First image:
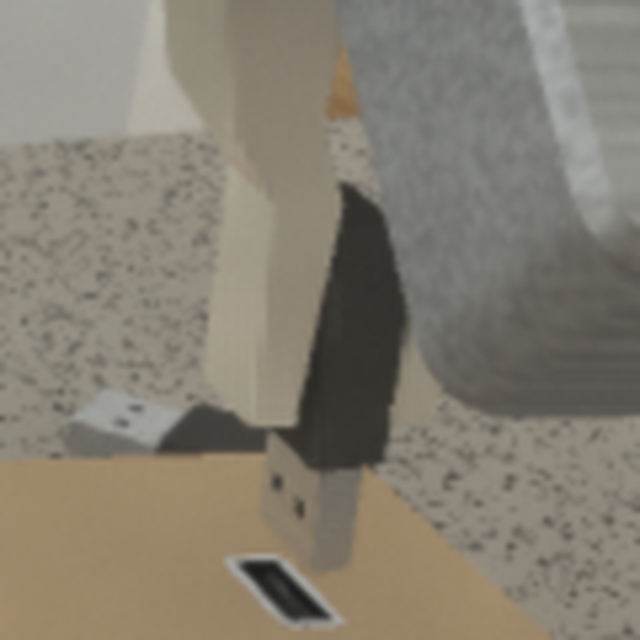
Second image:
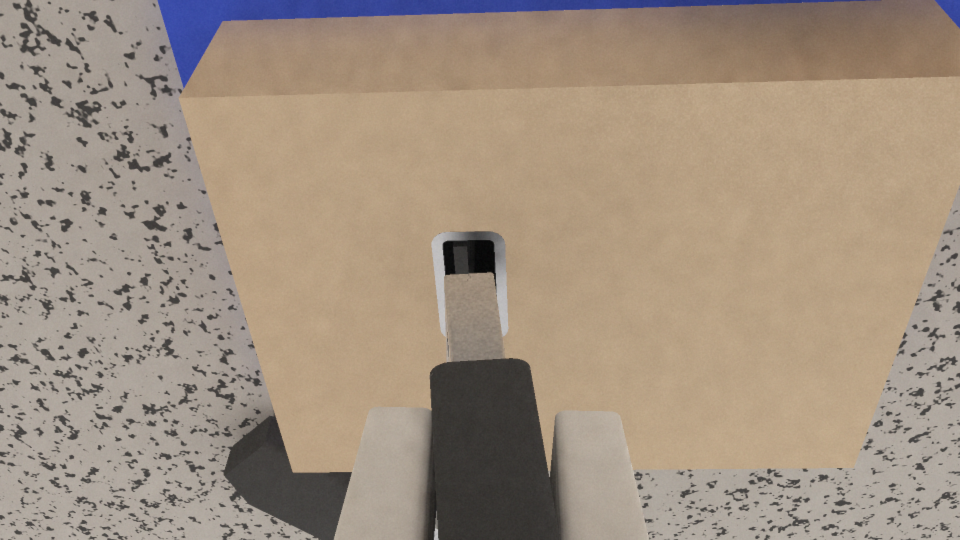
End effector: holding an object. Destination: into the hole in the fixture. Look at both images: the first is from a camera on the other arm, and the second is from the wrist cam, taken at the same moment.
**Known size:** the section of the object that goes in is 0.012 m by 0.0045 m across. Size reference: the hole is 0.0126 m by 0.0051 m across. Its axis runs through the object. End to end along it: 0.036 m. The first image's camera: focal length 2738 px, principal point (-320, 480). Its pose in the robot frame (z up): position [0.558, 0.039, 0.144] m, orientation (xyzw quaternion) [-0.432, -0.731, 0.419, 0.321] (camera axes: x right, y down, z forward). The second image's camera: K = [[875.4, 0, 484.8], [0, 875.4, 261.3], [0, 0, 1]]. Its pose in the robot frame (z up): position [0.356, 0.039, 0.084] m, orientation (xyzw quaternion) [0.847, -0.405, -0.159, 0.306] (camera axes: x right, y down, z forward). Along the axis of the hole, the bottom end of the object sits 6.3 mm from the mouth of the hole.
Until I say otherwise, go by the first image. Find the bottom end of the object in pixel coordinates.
(303, 543)
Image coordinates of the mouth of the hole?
(283, 591)
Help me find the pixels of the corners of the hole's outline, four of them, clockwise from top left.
(233, 562), (277, 560), (335, 621), (289, 623)
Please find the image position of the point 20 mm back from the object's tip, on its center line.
(325, 361)
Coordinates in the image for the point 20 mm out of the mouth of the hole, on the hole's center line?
(325, 411)
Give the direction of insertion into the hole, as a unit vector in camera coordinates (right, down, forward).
[-0.11, 0.89, 0.44]
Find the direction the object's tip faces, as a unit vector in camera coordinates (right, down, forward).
[0.00, 0.88, 0.47]
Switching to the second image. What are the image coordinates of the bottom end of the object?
(468, 319)
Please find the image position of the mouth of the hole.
(471, 288)
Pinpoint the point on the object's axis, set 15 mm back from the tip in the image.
(482, 448)
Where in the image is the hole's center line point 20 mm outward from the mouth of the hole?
(463, 448)
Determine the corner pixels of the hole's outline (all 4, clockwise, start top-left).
(441, 240), (494, 239), (498, 332), (450, 332)
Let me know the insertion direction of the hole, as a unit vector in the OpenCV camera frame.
[0.02, -0.65, 0.76]
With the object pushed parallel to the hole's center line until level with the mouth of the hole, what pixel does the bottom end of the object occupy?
(471, 275)
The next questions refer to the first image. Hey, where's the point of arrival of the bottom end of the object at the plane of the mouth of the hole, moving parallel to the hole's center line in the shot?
(290, 599)
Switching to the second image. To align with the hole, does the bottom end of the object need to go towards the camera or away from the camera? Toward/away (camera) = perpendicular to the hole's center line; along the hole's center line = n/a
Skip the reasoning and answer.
away
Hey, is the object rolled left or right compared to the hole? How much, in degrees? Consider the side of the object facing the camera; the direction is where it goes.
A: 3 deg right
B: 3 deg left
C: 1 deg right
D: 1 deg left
A
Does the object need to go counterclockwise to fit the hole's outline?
Yes
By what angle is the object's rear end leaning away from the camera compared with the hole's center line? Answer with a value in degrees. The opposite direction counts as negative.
0
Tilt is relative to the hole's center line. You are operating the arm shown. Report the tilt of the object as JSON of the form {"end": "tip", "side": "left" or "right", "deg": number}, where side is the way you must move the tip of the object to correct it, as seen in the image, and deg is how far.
{"end": "tip", "side": "right", "deg": 6}
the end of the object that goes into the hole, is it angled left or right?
left
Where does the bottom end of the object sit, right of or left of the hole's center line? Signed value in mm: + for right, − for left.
-0.1
